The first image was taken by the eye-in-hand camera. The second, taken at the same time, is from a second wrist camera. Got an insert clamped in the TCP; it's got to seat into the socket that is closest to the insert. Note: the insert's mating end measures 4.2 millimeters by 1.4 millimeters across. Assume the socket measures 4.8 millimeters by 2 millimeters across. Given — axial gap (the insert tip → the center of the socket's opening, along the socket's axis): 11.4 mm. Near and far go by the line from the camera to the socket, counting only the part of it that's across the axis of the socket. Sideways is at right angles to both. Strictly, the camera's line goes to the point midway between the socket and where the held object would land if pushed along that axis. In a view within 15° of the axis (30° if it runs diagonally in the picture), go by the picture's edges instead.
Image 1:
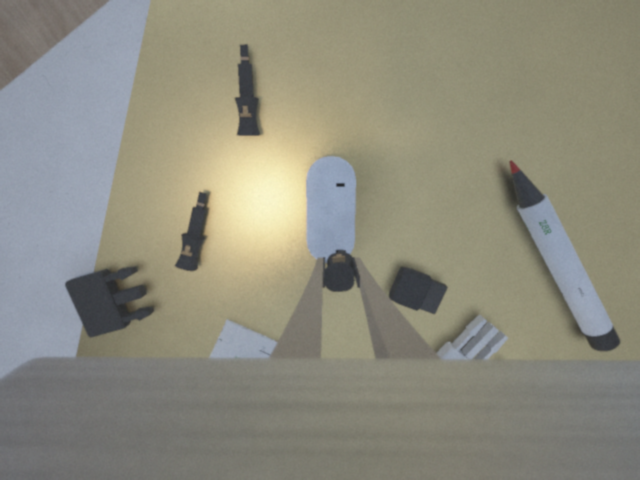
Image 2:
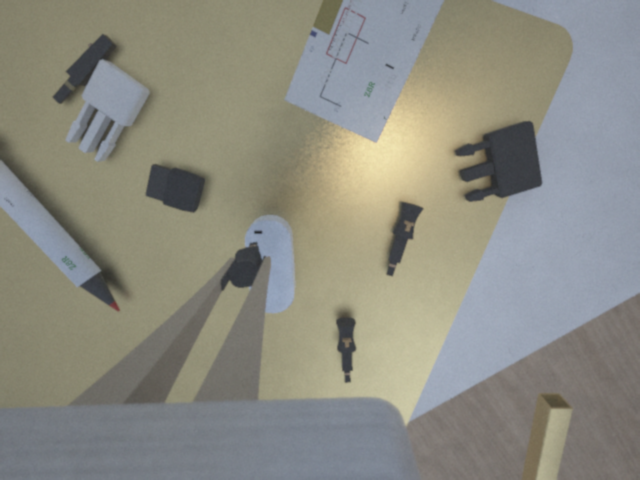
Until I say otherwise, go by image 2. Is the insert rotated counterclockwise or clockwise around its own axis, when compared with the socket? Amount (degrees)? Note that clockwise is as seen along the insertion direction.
Unclear from this view: probably between 13.0° clockwise and 19.0° counterclockwise. A closer look or another angle would help.
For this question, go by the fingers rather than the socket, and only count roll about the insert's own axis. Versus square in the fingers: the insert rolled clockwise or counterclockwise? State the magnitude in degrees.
Hard to tell from this view: somewhere between 2.0° clockwise and 30.0° counterclockwise. I'd look again from closer, or from another side.
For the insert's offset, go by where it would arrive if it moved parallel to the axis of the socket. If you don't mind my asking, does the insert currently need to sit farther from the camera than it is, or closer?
closer
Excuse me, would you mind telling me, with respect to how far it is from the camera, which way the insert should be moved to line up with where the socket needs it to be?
Nearer the camera
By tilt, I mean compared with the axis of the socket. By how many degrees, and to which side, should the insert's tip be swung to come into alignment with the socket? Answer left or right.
3.6 degrees, right
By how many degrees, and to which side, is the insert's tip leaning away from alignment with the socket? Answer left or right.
3.6 degrees, left
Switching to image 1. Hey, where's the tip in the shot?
(342, 251)
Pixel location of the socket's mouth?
(339, 251)
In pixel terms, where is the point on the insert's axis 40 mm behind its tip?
(339, 274)
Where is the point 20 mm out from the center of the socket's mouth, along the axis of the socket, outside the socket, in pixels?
(341, 261)
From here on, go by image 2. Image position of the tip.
(253, 243)
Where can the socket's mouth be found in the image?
(258, 232)
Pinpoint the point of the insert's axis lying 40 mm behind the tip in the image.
(244, 270)
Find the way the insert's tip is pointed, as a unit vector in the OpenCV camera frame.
[-0.07, -0.29, 0.95]
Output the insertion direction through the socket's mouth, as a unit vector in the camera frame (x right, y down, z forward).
[0.00, -0.29, 0.96]
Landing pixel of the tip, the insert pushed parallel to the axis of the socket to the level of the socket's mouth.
(257, 237)
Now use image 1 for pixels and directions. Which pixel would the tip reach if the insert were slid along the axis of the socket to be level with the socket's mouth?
(341, 246)
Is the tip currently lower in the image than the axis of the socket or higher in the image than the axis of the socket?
higher
